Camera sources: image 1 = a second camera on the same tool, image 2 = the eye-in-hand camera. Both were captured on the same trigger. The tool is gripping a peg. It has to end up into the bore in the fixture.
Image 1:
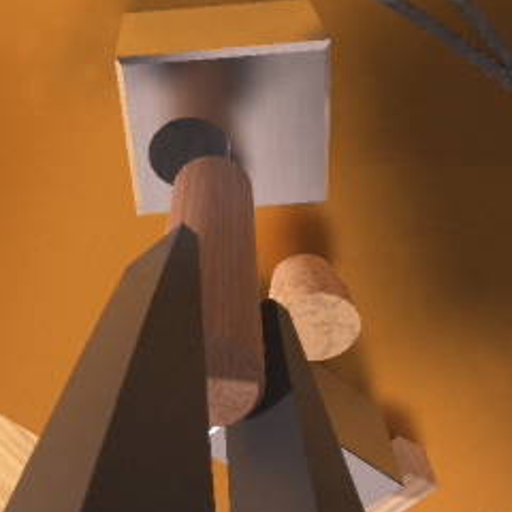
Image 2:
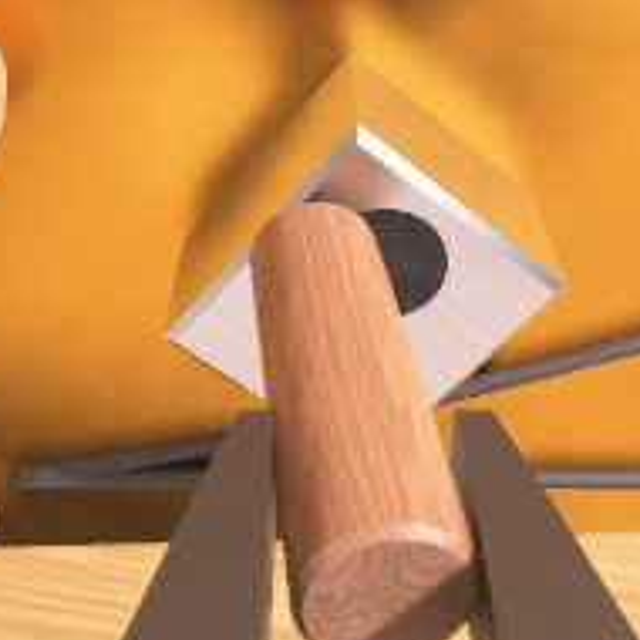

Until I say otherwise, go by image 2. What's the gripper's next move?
Tilt the peg's tail end 7° to the left, pivoting on its tip. Move the peg 11.9 mm to the right and 3.5 mm away from the viewer. Then push it straight in.
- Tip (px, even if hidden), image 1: (212, 189)
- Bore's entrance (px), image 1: (189, 154)
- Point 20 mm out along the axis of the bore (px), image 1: (190, 195)
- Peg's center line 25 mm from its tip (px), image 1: (210, 238)
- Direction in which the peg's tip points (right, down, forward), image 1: [0.07, -0.39, 0.92]
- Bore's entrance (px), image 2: (383, 265)
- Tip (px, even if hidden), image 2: (313, 255)
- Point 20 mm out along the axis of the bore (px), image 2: (391, 332)
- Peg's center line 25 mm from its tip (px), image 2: (332, 342)
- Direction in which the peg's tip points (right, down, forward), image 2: [-0.12, -0.48, 0.87]
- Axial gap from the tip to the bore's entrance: 1.3 mm
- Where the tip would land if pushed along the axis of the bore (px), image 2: (313, 251)
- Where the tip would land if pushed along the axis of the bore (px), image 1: (212, 187)
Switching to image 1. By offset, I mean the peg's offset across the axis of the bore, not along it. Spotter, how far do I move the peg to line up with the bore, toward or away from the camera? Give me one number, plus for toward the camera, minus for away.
+11.0 mm
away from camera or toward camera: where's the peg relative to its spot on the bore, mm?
away from camera, 11.0 mm
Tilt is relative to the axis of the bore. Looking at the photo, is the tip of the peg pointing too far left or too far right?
It's pointing too far right.
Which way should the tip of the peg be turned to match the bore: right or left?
Left
